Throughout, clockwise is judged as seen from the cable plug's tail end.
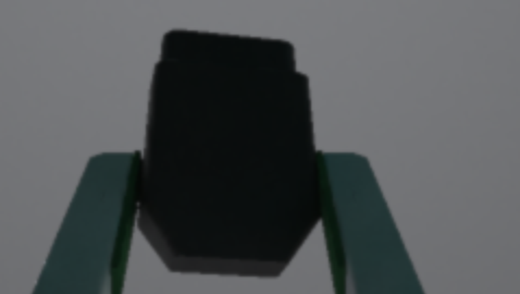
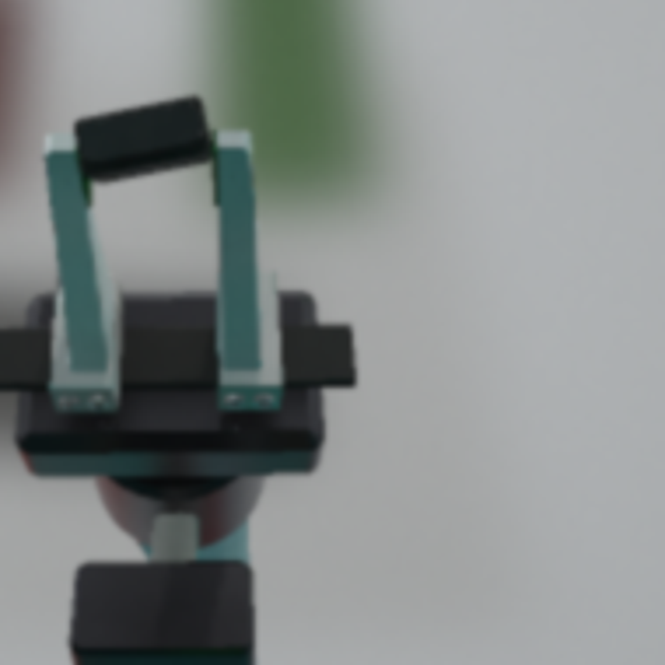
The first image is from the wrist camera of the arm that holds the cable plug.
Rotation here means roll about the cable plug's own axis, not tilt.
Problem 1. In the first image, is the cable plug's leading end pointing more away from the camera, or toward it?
Away

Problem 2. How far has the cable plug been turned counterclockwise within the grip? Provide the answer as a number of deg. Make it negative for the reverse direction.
-11

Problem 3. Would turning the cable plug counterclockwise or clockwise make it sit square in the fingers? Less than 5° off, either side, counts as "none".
Counterclockwise
